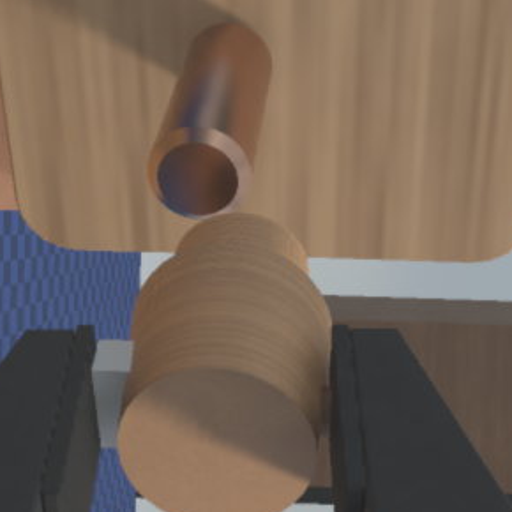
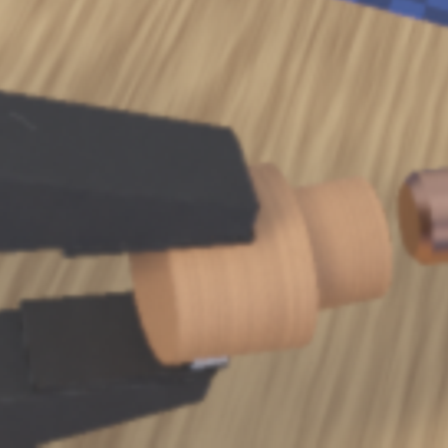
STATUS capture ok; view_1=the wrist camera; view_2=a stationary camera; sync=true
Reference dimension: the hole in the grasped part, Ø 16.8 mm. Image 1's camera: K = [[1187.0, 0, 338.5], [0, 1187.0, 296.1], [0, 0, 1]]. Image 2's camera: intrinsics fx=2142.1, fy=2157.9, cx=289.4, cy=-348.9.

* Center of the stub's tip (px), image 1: (197, 179)
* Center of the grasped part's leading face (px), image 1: (241, 267)
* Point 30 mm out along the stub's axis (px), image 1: (169, 281)
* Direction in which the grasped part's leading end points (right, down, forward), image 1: [0.01, -0.62, 0.79]
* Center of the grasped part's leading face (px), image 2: (368, 237)
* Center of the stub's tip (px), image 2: (408, 219)
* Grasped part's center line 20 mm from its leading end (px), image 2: (259, 257)
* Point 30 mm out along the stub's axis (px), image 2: (244, 238)
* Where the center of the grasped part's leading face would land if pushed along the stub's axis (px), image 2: (429, 230)
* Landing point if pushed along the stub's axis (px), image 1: (247, 231)
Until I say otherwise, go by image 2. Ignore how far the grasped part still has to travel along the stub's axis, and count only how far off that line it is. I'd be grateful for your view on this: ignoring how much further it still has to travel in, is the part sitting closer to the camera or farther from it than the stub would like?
closer
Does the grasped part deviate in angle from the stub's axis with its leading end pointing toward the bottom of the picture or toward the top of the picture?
Up
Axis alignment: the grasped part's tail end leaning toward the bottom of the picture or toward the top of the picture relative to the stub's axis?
Down
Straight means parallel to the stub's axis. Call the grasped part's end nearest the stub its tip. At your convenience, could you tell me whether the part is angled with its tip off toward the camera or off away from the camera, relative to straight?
Away
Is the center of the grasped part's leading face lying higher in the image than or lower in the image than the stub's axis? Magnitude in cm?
Lower, 0.21 cm
